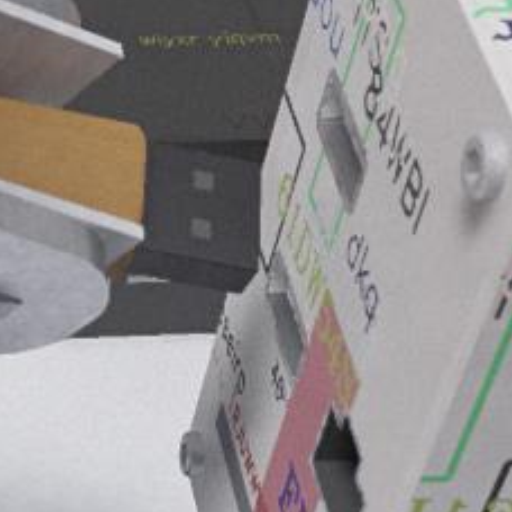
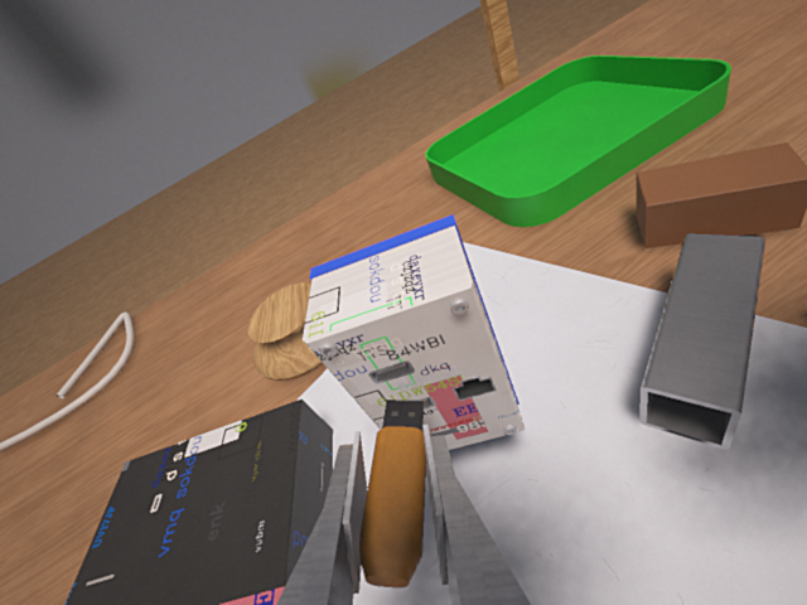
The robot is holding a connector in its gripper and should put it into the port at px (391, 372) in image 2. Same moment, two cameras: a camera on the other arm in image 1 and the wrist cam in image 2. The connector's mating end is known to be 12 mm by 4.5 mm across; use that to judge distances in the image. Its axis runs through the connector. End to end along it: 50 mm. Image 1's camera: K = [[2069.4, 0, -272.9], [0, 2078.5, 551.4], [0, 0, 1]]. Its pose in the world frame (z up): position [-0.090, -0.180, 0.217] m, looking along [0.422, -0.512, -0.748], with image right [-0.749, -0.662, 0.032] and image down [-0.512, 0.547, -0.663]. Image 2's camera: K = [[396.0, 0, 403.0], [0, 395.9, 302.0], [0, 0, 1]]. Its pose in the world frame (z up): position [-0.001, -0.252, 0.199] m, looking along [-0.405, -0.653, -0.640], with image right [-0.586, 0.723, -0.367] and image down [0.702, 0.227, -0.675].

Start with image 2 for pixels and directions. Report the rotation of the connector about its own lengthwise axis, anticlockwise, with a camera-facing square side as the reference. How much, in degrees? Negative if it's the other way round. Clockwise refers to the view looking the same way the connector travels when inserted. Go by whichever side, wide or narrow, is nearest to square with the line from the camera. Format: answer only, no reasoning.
7
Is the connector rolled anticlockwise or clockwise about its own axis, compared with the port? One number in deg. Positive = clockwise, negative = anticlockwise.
18
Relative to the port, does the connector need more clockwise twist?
No.
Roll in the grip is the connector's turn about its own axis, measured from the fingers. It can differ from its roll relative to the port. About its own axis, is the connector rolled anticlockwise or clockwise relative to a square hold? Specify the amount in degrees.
0°
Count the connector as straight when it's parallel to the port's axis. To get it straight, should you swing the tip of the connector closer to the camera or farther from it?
closer
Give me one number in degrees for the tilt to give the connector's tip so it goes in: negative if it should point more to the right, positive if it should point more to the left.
+9°
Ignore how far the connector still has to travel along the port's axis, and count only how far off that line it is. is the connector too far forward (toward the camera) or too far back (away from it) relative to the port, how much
too far back, 9.4 mm
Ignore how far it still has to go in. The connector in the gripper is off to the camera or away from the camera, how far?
Away from the camera, 9.4 mm.
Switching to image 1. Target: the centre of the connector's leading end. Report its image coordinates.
(252, 229)
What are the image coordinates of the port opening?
(341, 140)
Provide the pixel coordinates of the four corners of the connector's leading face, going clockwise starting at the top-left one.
(263, 162), (260, 271), (241, 296), (245, 188)
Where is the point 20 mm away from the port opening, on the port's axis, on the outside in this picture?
(121, 139)
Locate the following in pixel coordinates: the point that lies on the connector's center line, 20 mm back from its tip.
(45, 188)
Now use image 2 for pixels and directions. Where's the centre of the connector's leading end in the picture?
(405, 404)
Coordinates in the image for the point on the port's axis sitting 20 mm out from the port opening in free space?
(395, 429)
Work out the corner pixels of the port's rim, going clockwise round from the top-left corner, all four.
(370, 373), (407, 362), (412, 371), (377, 382)
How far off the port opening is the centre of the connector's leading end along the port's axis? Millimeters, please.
5.9 mm
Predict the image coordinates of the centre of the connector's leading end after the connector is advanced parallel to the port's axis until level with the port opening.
(403, 389)
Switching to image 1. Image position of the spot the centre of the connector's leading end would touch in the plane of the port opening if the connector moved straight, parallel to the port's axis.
(314, 229)
